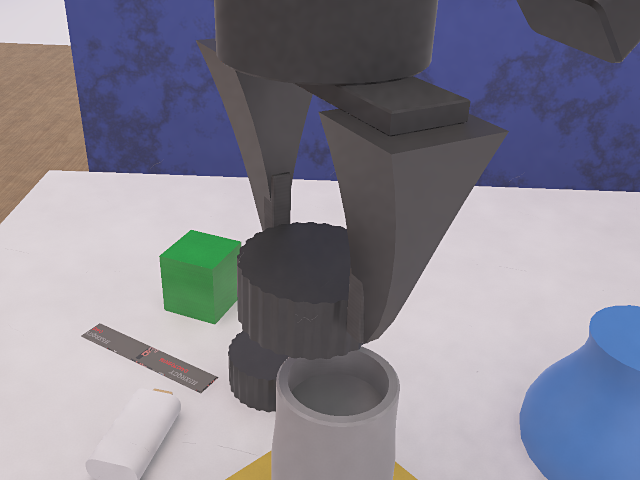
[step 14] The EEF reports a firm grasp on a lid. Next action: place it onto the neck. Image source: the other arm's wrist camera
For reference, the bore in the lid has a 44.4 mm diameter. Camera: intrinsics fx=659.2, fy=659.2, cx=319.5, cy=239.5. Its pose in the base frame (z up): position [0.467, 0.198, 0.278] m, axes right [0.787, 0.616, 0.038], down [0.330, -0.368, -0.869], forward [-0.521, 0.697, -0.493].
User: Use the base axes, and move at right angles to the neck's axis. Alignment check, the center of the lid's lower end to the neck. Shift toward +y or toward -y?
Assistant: -y
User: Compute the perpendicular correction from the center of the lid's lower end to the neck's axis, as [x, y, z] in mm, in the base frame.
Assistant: [15.3, -1.9, 0.0]
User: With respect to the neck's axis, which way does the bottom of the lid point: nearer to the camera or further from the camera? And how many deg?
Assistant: further, 1°
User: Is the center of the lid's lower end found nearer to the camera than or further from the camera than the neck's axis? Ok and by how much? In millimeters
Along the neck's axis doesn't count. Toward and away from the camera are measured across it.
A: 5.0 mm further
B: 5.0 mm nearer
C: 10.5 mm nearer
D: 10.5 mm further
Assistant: D
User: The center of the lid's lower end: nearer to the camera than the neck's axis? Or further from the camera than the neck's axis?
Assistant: further
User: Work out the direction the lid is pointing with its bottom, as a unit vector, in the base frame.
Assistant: [-0.03, 0.01, -1.00]
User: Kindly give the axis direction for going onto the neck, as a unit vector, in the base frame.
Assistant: [0.00, 0.00, -1.00]
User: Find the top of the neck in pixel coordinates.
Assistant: [338, 379]
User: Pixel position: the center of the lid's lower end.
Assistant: [309, 311]
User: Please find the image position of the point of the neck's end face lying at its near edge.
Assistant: [337, 422]
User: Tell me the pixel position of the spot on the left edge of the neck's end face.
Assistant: [279, 376]
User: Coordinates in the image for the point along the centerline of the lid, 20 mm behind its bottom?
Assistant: [312, 264]
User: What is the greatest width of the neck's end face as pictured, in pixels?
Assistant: 119 px
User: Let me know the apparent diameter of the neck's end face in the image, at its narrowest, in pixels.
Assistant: 80 px
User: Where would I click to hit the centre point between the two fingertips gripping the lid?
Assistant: [315, 288]
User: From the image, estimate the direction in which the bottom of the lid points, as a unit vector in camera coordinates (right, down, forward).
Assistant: [-0.06, 0.86, 0.51]
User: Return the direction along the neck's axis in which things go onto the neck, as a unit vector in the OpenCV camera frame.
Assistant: [-0.04, 0.87, 0.49]
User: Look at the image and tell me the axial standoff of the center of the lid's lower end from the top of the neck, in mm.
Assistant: 20.7 mm
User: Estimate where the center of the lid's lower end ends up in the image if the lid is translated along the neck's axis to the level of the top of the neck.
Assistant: [307, 358]
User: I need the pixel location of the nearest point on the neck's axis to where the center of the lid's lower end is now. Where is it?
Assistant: [341, 332]
